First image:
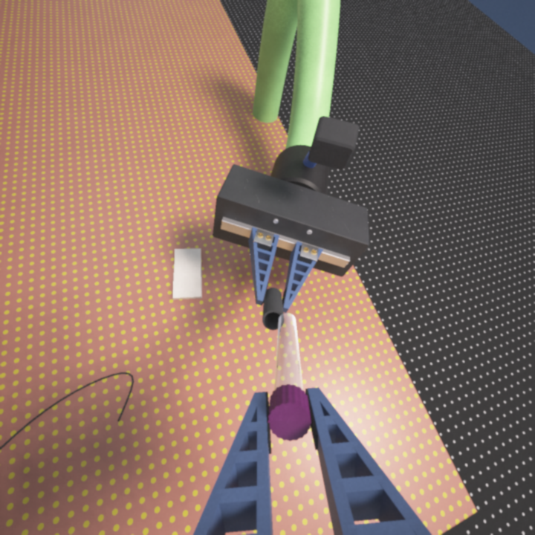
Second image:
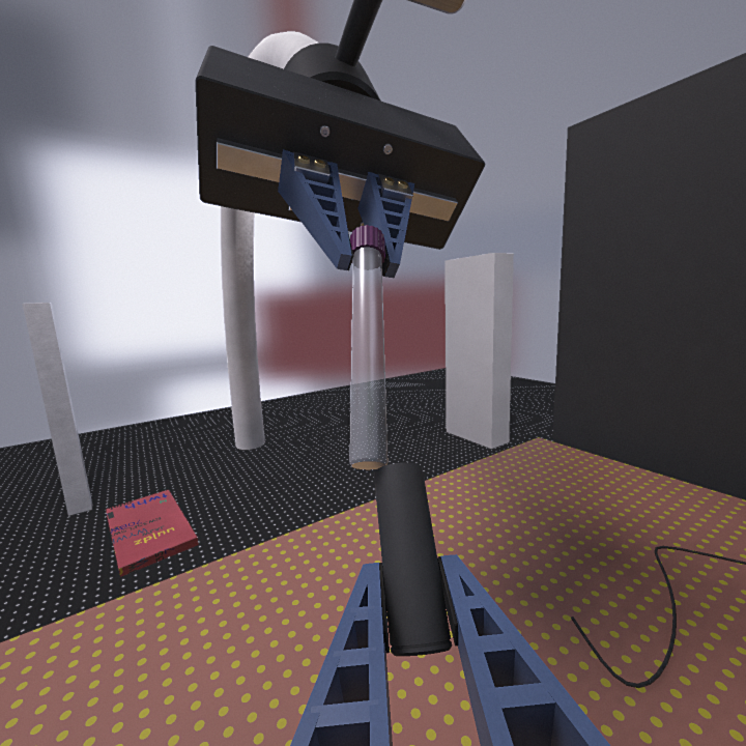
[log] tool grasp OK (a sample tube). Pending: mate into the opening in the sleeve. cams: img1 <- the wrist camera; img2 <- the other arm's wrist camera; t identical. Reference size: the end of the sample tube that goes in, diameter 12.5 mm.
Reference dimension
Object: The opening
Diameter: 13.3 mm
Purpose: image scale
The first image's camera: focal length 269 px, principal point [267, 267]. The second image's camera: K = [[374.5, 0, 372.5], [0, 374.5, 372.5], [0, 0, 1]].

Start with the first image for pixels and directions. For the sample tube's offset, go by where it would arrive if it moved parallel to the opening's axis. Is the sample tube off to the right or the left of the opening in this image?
The right

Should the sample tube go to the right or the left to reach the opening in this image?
The left

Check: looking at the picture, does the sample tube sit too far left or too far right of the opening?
Too far right

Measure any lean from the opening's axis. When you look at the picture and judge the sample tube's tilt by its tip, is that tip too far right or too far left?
The tip is too far right.

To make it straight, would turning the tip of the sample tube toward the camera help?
Yes
